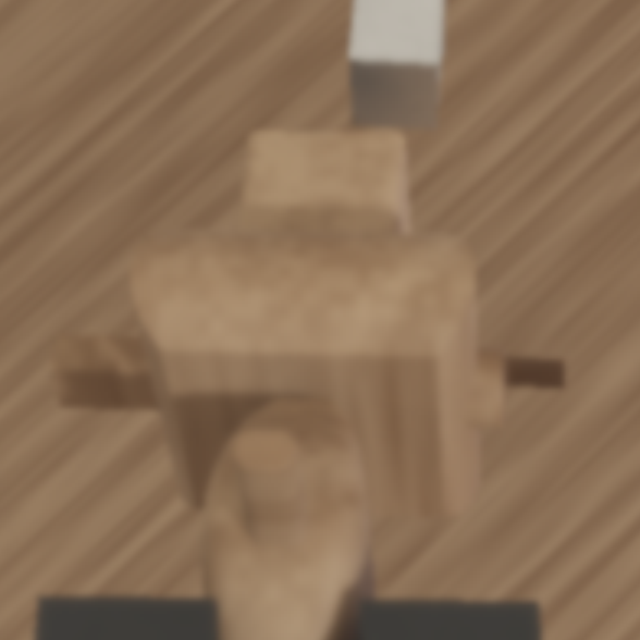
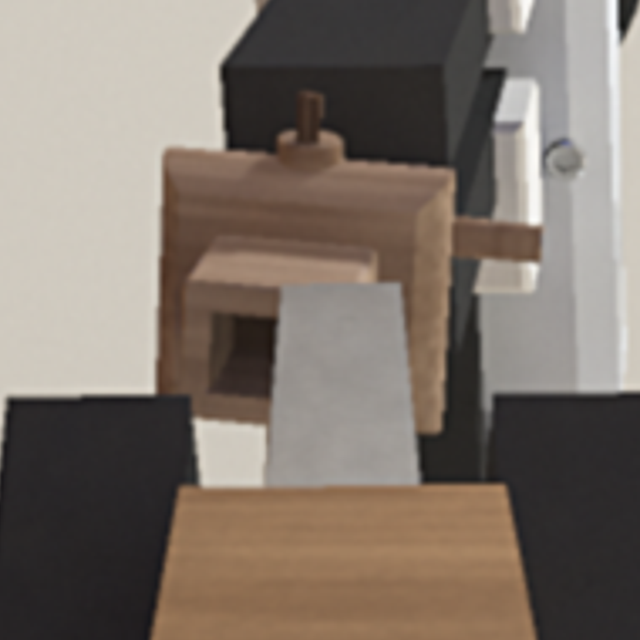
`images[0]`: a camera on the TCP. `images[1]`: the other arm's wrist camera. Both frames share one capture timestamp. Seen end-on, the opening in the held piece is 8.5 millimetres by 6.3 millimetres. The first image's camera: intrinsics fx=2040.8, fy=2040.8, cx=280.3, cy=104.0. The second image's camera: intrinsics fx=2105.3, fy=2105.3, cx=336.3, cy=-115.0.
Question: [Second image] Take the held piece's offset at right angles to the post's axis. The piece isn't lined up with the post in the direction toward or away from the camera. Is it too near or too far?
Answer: Too far
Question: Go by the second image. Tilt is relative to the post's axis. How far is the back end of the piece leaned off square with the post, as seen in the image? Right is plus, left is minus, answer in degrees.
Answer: 9°
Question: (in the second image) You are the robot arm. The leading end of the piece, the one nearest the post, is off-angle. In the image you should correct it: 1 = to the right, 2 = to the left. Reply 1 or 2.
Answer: 1
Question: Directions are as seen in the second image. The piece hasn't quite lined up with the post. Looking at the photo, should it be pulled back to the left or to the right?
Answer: It should be pulled back to the right.
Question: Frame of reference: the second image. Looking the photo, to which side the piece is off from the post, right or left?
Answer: Left
